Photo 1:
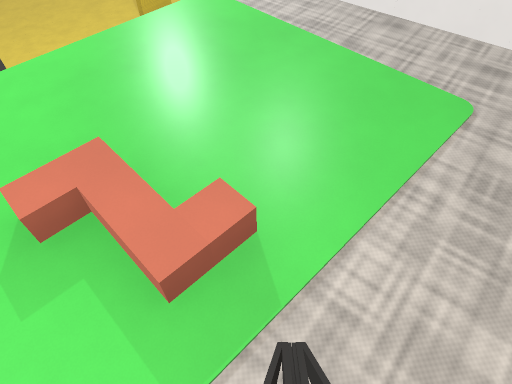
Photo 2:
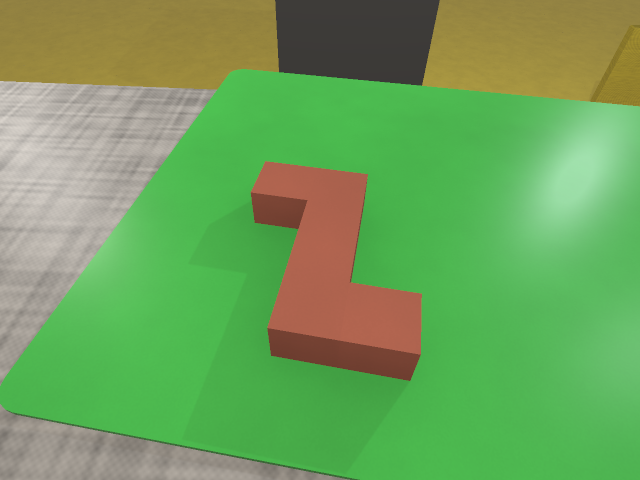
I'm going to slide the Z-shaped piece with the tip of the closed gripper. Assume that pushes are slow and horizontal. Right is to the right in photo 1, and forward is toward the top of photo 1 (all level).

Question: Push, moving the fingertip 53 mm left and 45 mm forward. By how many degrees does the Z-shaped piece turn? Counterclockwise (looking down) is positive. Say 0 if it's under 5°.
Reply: 0
